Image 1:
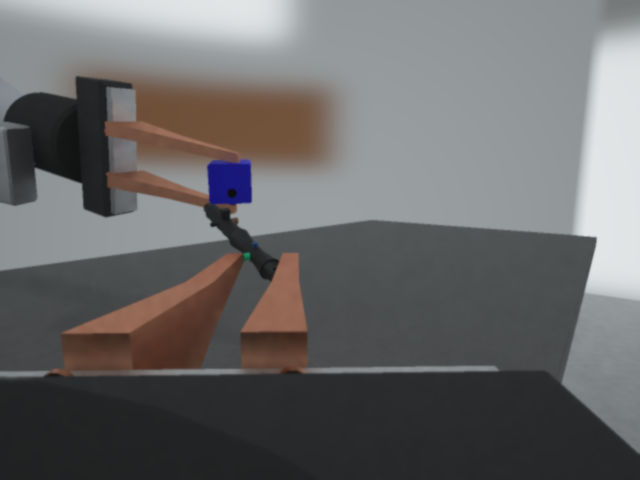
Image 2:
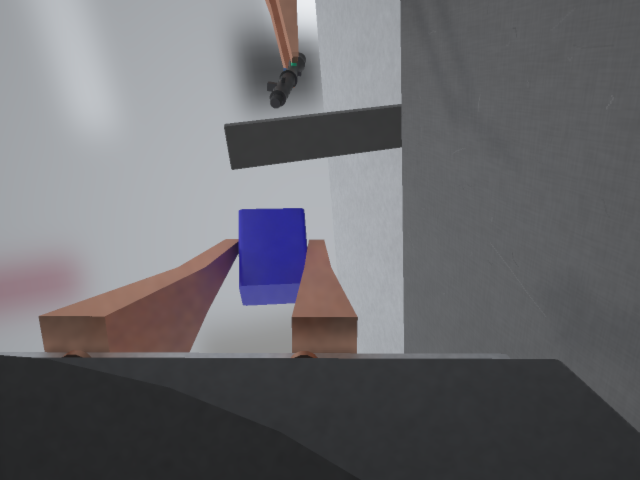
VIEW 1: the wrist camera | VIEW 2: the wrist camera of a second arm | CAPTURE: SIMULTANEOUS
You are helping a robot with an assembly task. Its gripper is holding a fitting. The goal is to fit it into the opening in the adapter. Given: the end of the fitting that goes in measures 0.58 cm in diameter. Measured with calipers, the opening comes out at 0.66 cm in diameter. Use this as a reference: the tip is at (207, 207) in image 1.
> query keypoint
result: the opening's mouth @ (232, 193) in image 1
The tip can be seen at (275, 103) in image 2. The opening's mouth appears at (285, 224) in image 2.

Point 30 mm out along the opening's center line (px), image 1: (230, 201)
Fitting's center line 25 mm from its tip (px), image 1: (228, 227)
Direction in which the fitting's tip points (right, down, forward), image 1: [-0.58, -0.45, 0.68]
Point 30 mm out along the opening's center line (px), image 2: (282, 167)
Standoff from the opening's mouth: 59 mm
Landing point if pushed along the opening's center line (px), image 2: (280, 213)
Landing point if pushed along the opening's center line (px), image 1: (216, 189)
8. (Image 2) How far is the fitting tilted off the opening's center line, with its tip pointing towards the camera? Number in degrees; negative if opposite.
28
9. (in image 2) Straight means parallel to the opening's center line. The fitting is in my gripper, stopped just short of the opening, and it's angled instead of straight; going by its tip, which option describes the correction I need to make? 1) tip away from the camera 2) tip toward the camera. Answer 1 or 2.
1
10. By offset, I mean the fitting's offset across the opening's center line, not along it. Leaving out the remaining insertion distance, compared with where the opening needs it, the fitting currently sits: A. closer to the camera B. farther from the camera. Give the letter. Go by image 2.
A
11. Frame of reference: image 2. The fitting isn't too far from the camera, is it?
No, it isn't.
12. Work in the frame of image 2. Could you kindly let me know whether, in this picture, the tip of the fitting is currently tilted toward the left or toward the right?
The tip is tilted toward the left.
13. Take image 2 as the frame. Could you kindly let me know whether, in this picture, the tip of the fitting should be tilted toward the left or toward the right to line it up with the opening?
The tip should be tilted toward the right.
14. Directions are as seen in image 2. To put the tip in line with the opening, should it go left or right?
Right
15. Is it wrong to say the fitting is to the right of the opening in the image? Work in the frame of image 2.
Yes
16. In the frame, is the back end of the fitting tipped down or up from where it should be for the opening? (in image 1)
down
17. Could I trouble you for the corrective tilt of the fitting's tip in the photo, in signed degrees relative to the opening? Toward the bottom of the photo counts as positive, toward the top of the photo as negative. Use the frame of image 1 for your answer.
+14°
